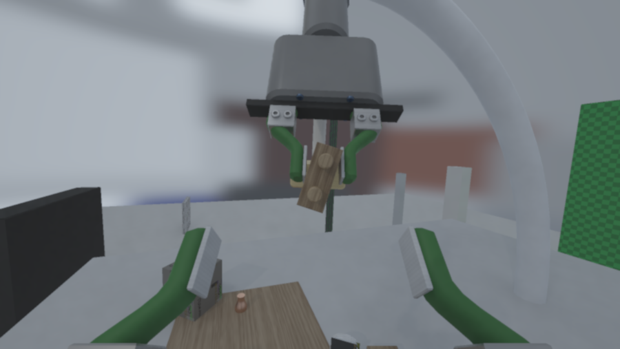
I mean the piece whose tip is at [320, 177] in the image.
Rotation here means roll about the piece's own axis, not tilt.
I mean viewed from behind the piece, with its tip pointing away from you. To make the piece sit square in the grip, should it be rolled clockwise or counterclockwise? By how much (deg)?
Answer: 16° clockwise
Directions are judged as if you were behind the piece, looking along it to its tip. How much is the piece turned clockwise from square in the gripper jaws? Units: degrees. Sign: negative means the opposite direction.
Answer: -16
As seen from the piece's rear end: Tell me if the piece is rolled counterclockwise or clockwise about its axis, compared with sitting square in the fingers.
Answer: counterclockwise
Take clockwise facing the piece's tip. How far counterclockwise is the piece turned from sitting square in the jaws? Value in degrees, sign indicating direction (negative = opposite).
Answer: -16
